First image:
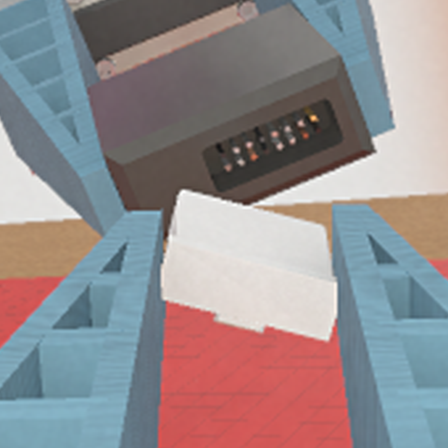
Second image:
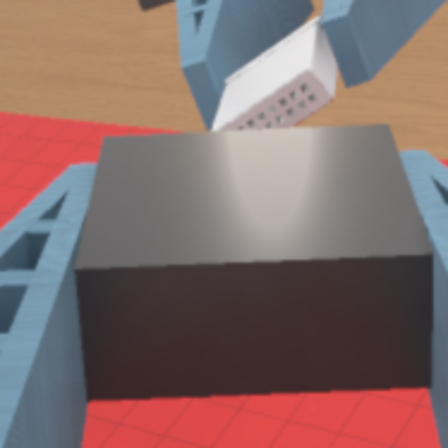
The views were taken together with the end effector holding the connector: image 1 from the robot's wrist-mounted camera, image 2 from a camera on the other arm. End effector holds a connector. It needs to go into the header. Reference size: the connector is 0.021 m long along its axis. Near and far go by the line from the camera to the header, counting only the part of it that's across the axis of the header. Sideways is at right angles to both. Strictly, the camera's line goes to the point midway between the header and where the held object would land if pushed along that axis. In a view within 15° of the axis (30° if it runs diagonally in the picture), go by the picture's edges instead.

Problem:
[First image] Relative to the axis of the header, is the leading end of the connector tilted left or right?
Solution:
Right

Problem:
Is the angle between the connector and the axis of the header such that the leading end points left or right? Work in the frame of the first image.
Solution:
Right

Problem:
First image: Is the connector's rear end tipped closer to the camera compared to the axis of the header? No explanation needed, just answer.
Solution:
Yes

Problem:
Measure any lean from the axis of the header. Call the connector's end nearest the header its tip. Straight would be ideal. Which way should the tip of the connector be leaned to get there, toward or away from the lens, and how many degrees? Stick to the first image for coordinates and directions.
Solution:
Toward the lens, 5°

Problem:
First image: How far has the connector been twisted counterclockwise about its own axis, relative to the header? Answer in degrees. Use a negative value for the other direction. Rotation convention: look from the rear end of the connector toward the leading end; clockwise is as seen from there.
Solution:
-36

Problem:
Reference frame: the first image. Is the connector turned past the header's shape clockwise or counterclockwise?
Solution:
clockwise

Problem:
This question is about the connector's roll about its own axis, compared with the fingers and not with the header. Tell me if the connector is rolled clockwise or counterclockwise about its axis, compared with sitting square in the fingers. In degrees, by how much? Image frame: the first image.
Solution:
Clockwise, 17°

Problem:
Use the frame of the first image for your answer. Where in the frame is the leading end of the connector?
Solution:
[246, 230]

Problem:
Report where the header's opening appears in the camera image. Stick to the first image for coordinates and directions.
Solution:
[273, 146]

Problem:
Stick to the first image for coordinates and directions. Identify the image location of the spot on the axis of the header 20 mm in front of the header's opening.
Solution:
[301, 190]

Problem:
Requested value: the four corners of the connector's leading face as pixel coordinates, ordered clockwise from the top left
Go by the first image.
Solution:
[180, 188], [326, 225], [312, 272], [167, 235]

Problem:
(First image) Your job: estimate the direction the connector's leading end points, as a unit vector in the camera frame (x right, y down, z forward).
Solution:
[0.03, -0.28, 0.96]

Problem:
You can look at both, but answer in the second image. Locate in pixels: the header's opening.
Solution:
[213, 182]

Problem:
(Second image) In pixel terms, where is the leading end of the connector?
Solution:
[271, 117]

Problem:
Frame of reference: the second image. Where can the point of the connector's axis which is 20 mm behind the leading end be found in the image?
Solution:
[282, 67]

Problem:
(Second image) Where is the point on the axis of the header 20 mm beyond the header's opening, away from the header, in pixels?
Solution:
[213, 128]

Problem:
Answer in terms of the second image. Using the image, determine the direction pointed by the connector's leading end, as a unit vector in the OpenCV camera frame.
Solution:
[-0.14, 0.42, -0.90]

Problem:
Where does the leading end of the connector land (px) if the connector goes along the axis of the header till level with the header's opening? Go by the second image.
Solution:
[278, 182]

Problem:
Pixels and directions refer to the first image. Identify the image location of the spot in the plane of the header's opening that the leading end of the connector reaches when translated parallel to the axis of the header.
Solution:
[217, 171]
